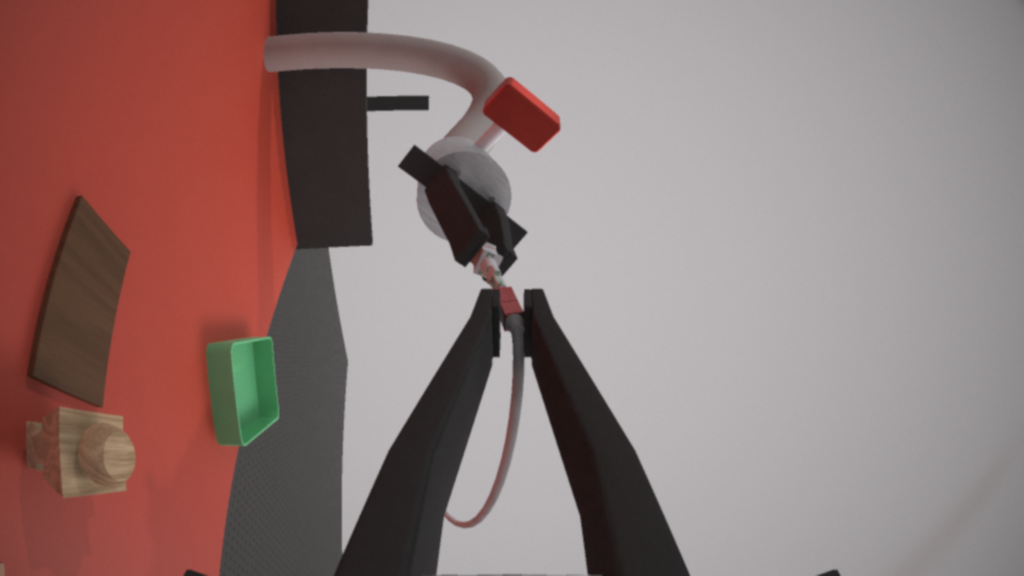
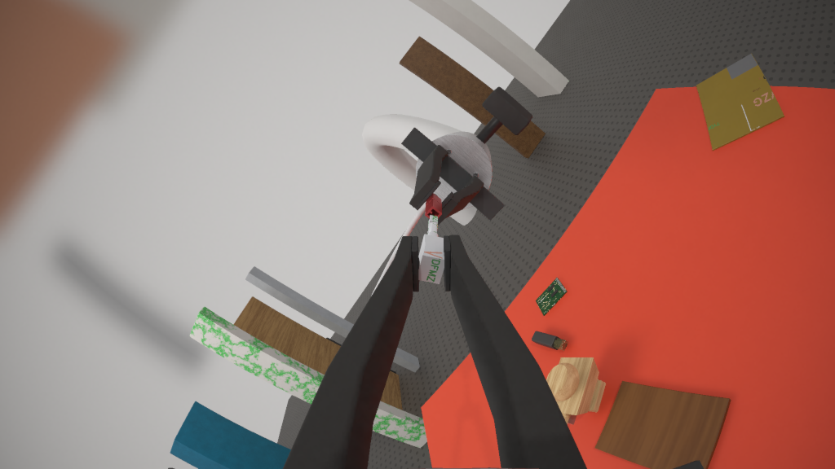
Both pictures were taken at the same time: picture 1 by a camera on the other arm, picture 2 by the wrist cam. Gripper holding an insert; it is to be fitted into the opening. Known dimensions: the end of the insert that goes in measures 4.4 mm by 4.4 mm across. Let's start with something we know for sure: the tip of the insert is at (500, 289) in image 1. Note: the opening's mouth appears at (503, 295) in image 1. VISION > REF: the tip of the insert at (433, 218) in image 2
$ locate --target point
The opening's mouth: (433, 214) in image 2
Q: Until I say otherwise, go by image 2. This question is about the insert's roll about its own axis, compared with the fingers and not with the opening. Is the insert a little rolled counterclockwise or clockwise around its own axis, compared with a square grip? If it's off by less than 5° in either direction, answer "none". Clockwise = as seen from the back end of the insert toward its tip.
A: clockwise
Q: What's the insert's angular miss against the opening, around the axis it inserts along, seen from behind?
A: 26 degrees counterclockwise
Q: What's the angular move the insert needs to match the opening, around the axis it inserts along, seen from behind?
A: 26 degrees clockwise
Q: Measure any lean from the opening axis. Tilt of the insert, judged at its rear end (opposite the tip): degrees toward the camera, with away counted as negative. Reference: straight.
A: -2°
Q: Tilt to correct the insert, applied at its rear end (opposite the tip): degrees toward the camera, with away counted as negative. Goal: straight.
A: 2°
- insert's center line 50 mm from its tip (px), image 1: (482, 254)
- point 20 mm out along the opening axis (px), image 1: (495, 277)
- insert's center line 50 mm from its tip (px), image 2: (431, 267)
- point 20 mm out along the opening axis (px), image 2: (433, 228)
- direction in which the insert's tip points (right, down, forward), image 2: [0.05, -0.47, 0.88]
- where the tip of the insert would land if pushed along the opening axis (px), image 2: (433, 214)
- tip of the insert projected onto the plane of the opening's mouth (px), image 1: (503, 295)
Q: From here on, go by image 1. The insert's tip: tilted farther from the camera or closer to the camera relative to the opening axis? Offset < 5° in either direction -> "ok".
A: ok
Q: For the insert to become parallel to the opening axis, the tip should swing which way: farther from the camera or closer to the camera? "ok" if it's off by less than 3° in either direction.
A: ok
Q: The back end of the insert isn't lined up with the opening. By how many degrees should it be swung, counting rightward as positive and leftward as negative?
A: +2°
